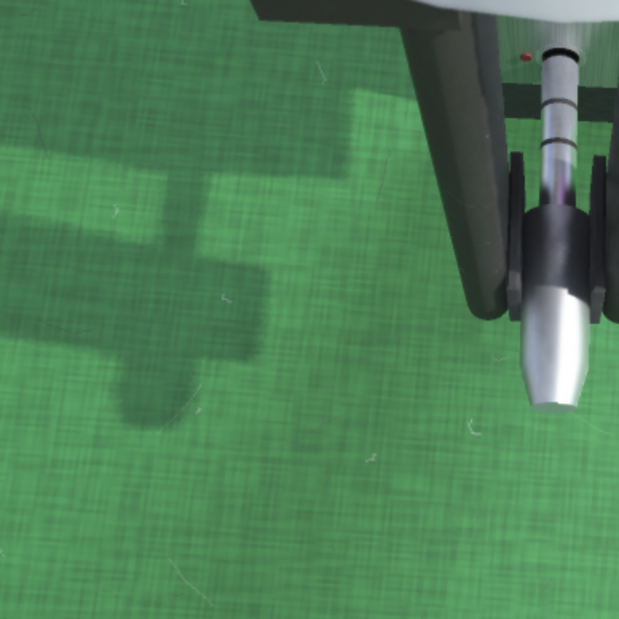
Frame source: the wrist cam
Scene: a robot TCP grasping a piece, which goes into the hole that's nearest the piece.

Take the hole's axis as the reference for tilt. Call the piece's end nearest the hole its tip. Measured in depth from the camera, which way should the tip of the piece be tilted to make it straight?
Toward the camera
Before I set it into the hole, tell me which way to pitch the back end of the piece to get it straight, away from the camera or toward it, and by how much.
Away from the camera by 3°
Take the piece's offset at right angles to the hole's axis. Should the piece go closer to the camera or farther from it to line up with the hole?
Closer
